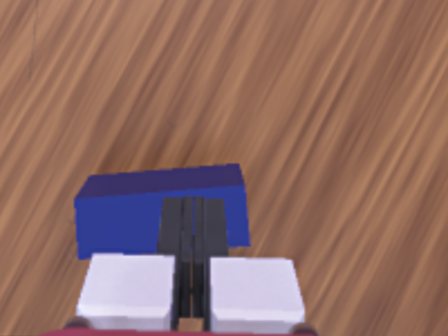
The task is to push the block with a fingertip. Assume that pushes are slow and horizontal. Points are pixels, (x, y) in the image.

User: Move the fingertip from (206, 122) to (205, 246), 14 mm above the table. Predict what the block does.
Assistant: It slides, and turns clockwise by about 55° (seen from above).
